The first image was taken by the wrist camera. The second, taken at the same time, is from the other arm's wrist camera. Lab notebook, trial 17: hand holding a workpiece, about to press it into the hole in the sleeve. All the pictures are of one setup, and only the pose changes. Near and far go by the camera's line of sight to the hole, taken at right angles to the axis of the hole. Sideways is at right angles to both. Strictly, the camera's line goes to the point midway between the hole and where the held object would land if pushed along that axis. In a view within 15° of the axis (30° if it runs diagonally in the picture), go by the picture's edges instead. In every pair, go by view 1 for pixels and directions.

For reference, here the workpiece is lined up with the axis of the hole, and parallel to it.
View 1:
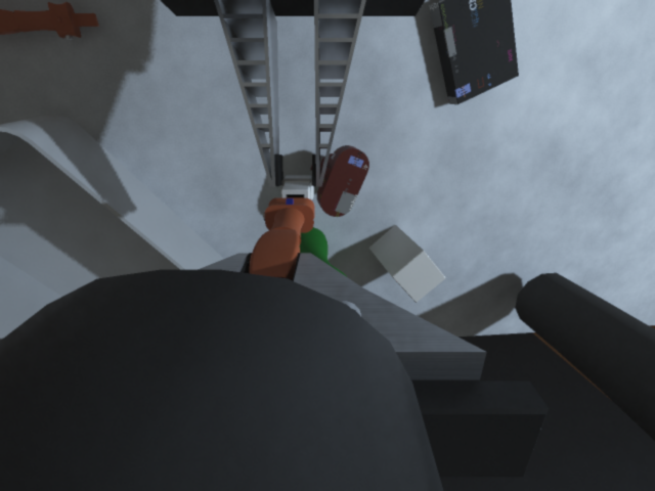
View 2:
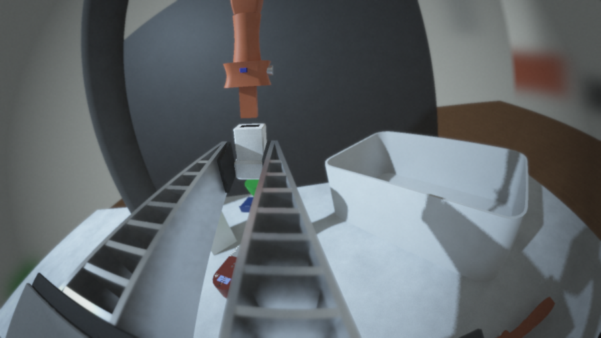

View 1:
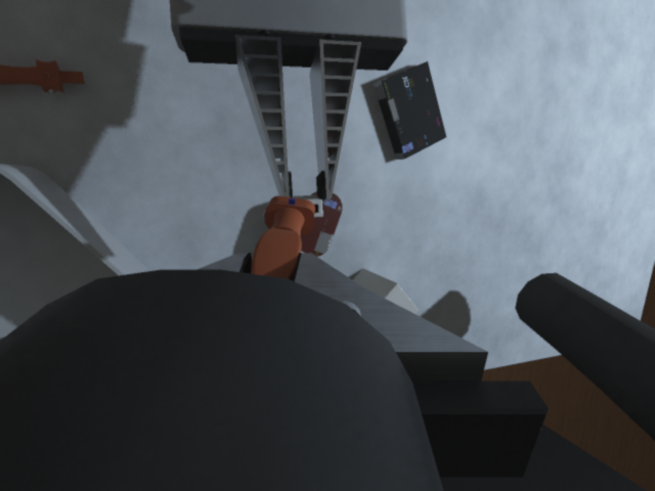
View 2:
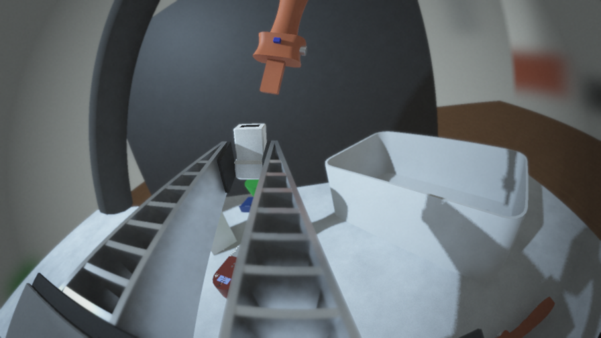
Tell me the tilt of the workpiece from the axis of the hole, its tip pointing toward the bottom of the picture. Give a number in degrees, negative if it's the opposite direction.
-14

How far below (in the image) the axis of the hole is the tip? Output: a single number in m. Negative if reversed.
-0.0047

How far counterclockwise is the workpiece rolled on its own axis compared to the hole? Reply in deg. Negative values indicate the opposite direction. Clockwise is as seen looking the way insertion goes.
-9

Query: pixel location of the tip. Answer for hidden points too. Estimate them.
x=294, y=201

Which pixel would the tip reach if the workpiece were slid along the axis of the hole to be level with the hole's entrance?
x=291, y=199

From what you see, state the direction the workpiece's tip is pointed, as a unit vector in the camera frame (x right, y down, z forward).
[0.00, -0.41, 0.91]

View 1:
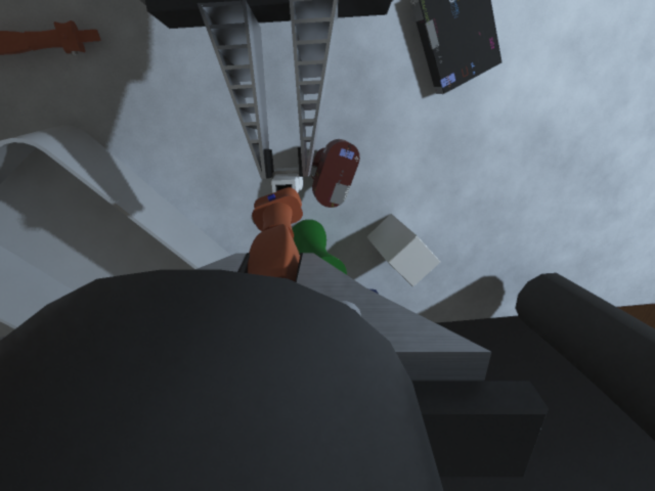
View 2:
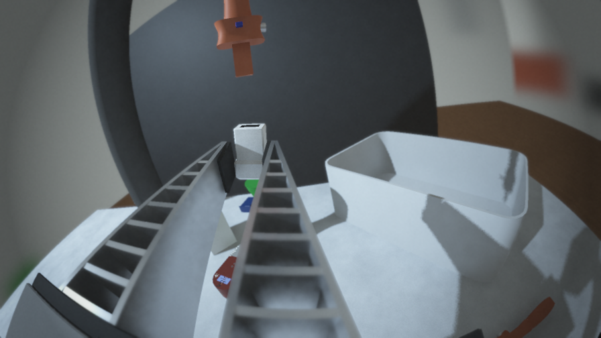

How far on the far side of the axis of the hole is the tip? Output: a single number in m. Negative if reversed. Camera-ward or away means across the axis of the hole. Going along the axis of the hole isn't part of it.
-0.0032

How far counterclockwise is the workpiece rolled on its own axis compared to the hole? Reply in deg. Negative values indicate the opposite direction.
16

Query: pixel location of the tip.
x=278, y=194

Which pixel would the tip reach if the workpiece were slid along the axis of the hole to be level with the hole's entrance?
x=284, y=182

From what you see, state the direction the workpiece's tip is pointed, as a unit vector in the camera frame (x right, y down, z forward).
[-0.11, -0.46, 0.88]

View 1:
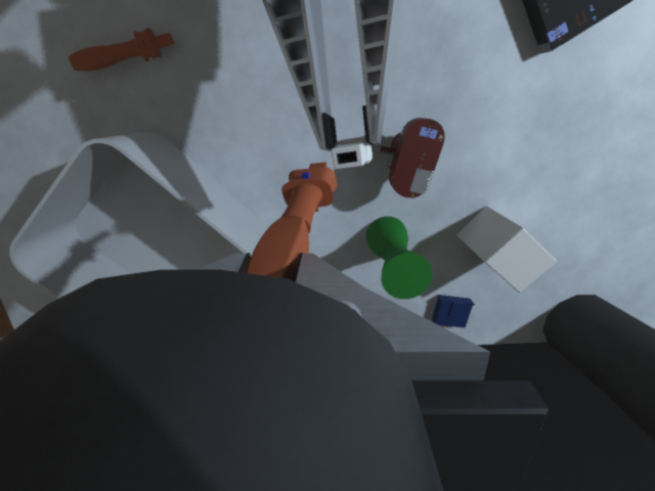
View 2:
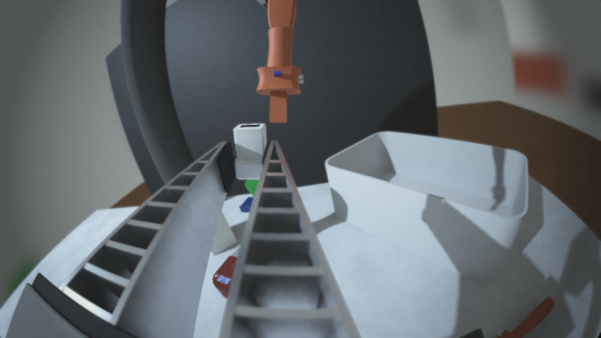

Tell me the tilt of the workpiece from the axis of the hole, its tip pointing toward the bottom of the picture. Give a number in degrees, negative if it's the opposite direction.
-17

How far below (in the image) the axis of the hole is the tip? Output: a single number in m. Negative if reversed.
0.0037

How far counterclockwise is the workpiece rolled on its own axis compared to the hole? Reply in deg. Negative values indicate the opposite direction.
-2

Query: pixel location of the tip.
x=319, y=165

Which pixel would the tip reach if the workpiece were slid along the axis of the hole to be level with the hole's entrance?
x=319, y=165

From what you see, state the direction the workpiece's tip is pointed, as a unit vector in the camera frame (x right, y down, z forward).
[0.18, -0.64, 0.75]

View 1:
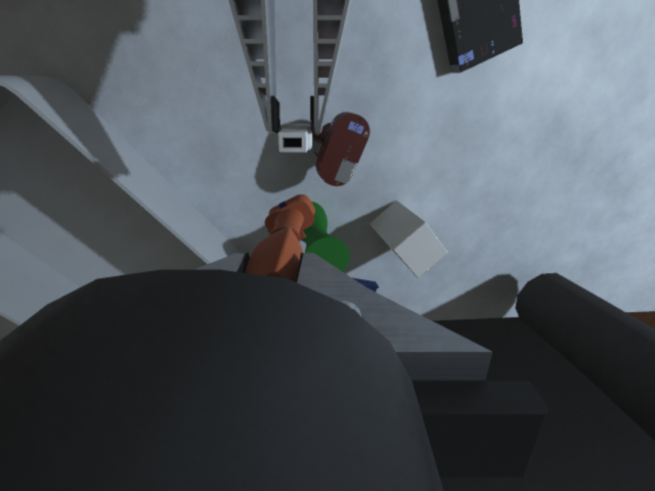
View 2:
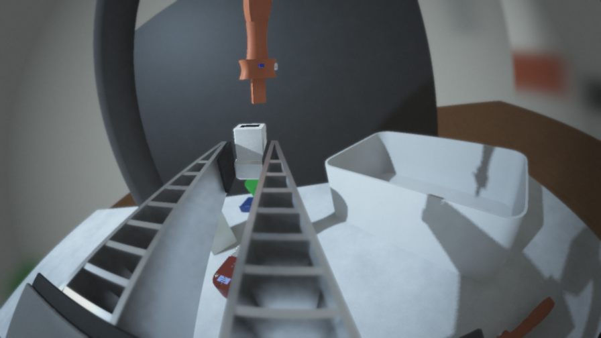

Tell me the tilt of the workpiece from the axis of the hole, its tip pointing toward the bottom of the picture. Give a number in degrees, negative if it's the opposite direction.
1

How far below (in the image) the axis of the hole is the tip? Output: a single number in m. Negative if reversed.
0.0265

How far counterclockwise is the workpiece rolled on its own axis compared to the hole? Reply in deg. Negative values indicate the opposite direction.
27

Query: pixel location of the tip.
x=294, y=203

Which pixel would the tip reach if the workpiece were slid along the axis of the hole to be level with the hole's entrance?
x=295, y=199

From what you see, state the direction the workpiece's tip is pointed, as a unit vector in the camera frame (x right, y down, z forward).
[0.00, -0.40, 0.92]
